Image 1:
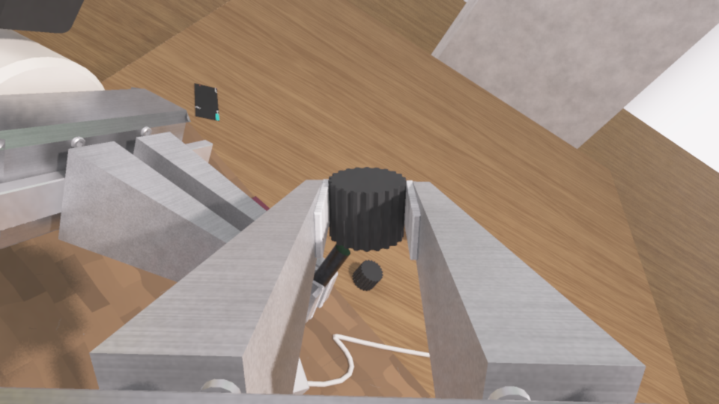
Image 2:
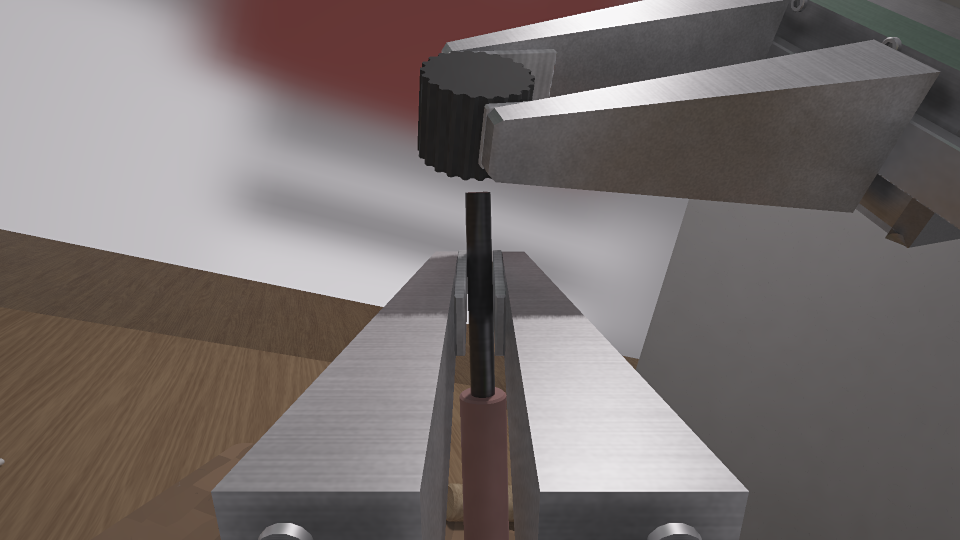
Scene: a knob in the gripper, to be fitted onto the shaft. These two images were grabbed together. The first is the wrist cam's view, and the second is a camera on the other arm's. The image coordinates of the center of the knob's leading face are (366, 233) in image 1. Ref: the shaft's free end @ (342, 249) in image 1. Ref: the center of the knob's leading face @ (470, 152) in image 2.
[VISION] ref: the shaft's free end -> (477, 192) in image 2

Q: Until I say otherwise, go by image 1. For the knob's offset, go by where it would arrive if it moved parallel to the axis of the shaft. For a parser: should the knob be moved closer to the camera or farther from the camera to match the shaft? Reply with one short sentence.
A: It should be moved closer to the camera.

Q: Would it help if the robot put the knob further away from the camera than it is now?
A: No

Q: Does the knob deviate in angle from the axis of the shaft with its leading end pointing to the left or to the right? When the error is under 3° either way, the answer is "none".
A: right

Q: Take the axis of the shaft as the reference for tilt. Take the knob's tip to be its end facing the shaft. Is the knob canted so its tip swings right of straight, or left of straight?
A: Right

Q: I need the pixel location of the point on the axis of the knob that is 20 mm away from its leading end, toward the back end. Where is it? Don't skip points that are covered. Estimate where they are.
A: (367, 181)

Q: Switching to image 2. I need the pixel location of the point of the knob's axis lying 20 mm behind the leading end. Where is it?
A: (477, 77)

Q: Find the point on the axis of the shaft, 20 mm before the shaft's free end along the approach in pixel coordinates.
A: (475, 111)

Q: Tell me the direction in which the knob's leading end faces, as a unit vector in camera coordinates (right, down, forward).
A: [-0.10, 0.75, 0.65]

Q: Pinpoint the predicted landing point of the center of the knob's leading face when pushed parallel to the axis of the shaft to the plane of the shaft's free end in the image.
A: (471, 192)

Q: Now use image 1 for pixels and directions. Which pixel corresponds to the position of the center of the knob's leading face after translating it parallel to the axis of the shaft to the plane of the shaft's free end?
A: (351, 253)
